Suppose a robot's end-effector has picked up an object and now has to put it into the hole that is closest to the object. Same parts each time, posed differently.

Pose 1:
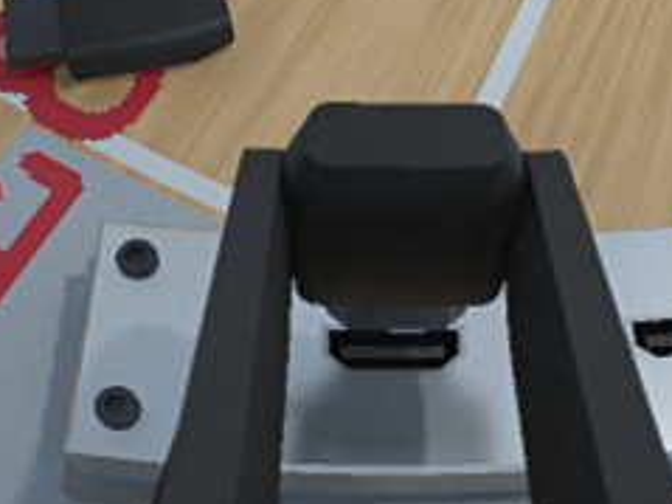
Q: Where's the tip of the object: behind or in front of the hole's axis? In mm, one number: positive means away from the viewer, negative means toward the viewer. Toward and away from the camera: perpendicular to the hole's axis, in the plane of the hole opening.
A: 0
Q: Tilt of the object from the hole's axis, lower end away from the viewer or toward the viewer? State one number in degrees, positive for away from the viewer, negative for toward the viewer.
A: 0
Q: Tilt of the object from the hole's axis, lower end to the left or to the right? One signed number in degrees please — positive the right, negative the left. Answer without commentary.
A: 0
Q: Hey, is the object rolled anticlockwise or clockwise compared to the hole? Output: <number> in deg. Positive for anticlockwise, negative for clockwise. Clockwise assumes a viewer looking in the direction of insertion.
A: 0
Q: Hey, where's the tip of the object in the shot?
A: (395, 310)
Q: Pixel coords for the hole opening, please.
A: (393, 350)
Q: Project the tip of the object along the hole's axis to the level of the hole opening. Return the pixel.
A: (393, 350)

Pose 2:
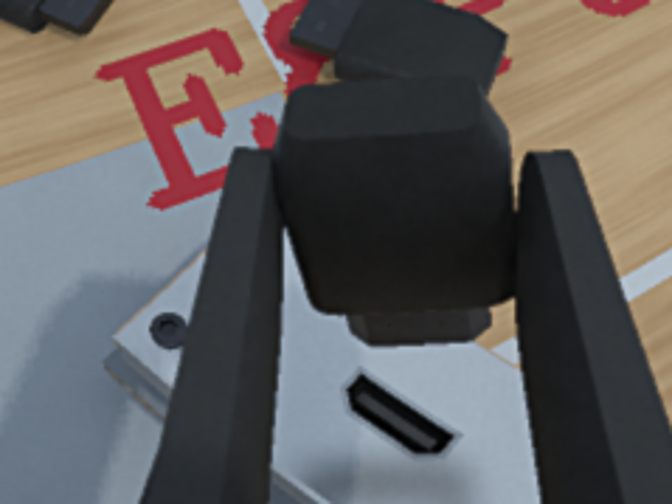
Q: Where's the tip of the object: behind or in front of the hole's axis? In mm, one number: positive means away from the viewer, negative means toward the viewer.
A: 0
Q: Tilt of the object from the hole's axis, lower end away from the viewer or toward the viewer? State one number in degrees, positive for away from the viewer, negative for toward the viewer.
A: -7
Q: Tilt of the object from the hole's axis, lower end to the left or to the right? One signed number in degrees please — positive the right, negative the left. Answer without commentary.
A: 8
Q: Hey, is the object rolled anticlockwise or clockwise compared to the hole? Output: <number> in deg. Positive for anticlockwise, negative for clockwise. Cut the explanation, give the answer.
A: 38
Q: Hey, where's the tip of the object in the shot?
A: (421, 328)
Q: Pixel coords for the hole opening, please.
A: (395, 418)
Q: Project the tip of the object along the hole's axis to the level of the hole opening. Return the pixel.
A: (410, 416)

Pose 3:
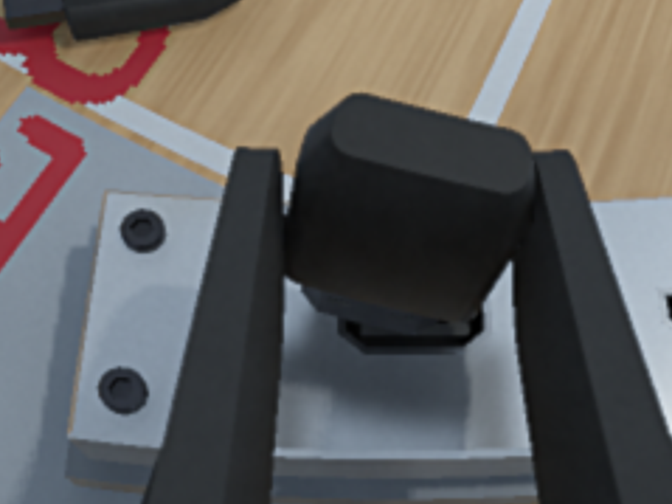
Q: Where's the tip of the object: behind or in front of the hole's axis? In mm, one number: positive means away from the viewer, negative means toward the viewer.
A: 1
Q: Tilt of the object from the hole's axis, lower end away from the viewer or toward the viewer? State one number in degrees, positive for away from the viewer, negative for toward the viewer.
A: -1
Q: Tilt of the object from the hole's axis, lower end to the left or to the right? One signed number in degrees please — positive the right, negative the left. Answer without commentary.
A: -8
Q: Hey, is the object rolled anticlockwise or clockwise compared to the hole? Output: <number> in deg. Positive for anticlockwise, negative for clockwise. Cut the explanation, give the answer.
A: -12
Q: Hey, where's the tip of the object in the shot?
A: (368, 305)
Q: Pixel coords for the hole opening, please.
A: (415, 326)
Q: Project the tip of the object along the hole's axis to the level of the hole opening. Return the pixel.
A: (368, 317)

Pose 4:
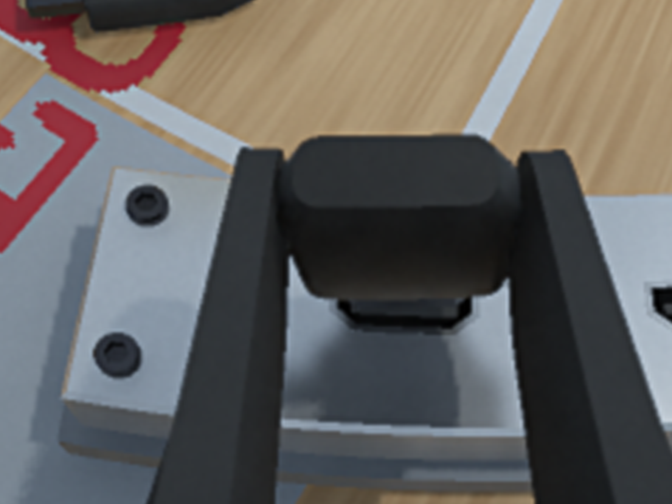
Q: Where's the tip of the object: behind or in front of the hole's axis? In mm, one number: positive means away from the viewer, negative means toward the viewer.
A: 0
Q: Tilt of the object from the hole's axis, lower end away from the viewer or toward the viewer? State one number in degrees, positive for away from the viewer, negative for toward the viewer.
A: 10
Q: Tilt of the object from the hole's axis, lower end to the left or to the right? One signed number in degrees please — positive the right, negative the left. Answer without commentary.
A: 2
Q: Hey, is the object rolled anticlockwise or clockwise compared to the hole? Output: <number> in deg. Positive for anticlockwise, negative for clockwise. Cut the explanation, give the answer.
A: 3
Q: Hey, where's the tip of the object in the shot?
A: (406, 287)
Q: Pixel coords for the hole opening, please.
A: (404, 307)
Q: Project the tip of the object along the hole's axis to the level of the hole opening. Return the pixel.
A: (404, 307)

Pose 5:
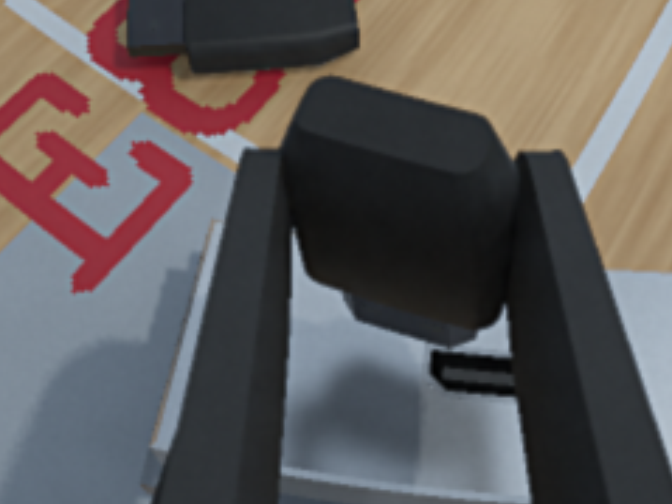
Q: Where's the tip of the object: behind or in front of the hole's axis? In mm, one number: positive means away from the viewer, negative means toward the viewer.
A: 0
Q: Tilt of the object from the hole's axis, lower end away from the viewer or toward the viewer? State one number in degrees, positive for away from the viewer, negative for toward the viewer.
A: -2
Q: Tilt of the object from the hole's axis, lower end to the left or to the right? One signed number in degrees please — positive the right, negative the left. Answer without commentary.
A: 5
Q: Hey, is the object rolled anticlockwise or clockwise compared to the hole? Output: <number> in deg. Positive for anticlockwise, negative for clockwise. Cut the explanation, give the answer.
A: -13
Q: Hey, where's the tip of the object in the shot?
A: (410, 317)
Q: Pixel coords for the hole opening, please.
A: (495, 375)
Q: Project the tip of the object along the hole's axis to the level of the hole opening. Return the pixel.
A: (406, 356)

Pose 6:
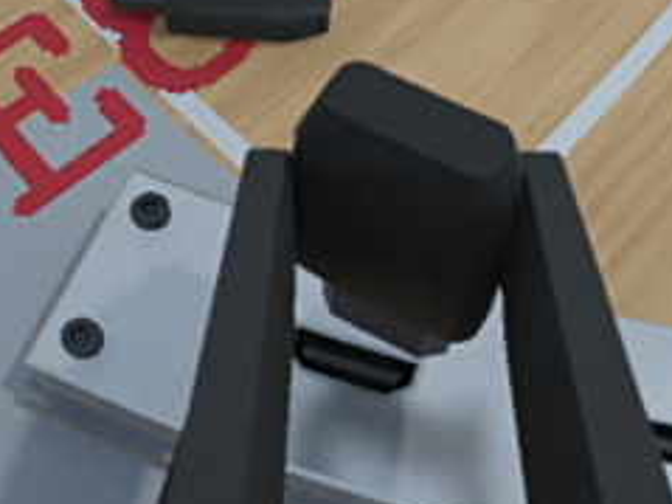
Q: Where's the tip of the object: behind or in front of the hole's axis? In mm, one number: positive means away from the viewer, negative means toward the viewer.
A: -1
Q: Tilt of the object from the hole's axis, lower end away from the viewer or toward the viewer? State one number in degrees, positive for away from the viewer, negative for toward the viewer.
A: -6
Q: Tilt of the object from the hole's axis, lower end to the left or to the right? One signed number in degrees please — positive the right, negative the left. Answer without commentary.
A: -4
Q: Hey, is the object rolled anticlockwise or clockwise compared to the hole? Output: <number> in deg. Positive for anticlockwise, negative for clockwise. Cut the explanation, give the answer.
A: -11
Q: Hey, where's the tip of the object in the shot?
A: (384, 321)
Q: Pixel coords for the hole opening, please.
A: (350, 363)
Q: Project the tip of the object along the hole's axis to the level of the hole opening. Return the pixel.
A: (383, 369)
